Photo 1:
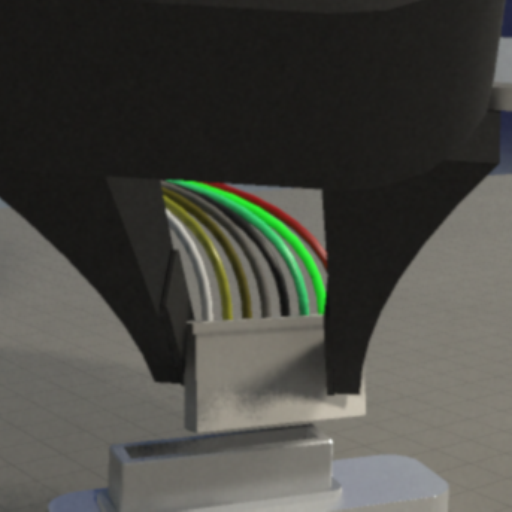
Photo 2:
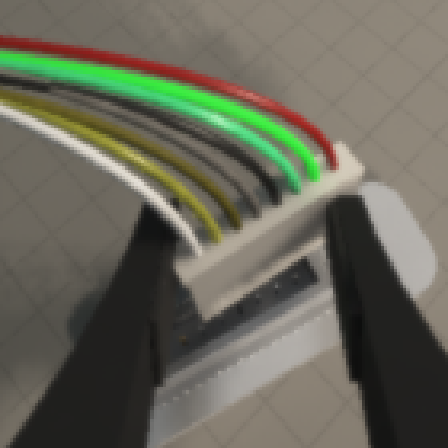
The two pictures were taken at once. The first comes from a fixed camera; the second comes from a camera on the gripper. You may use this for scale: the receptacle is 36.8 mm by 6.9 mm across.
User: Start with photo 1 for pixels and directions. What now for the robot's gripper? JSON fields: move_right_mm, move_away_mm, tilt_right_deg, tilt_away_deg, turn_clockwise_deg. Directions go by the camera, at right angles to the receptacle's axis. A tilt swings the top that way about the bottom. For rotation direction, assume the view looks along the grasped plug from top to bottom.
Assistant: {"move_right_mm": -10.5, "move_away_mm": -8.5, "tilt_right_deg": 2, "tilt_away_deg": -9, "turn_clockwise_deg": 5}

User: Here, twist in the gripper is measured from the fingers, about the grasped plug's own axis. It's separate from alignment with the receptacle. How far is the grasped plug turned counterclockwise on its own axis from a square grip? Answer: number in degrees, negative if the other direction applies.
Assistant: 31
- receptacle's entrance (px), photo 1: (222, 442)
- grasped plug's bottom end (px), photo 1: (277, 422)
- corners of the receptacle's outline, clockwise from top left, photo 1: (123, 446), (306, 427), (318, 437), (131, 458)
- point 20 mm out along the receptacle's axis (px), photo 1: (225, 340)
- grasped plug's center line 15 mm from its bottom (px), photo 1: (276, 347)
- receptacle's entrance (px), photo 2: (229, 310)
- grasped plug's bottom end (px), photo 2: (275, 256)
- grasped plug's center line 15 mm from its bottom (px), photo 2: (269, 222)
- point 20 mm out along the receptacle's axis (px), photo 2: (222, 288)
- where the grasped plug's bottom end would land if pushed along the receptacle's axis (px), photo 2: (275, 257)
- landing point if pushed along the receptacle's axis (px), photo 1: (277, 428)
